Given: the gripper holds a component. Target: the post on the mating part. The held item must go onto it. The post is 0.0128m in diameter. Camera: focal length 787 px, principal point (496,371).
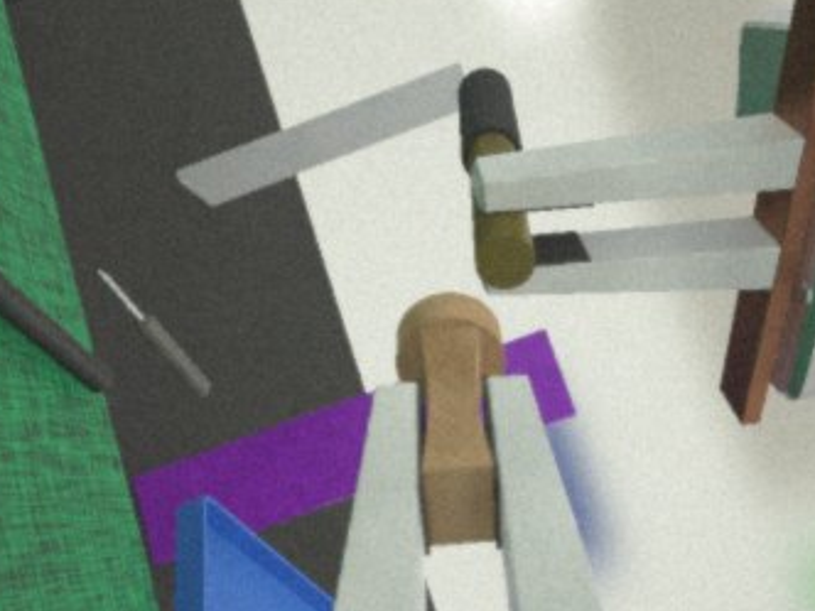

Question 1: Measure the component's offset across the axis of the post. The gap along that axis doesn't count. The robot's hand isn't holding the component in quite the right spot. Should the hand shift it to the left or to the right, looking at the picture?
It should shift it to the right.
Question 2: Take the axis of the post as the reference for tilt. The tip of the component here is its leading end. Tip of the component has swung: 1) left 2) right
1
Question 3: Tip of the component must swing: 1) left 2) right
2
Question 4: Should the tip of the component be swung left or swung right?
It should be swung right.
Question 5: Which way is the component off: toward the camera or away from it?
Away from the camera, 3.8 mm.
